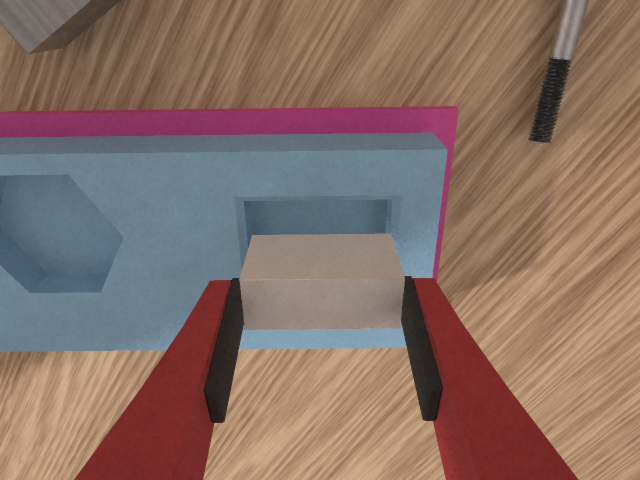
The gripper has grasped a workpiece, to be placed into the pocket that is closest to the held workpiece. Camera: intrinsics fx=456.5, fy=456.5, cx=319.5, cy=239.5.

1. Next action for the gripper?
It's lined up and straight, so push it straight in.
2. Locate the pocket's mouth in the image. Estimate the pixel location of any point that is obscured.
(318, 234)
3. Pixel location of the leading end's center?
(321, 257)
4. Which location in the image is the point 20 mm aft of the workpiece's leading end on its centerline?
(322, 304)
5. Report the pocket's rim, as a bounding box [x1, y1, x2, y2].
[242, 202, 393, 265]
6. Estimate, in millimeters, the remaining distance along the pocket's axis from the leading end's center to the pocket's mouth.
11 mm
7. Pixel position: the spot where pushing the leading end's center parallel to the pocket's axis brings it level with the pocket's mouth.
(321, 236)
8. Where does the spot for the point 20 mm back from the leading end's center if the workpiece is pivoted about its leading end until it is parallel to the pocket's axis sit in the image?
(322, 304)
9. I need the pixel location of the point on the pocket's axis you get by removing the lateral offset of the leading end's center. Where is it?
(318, 255)
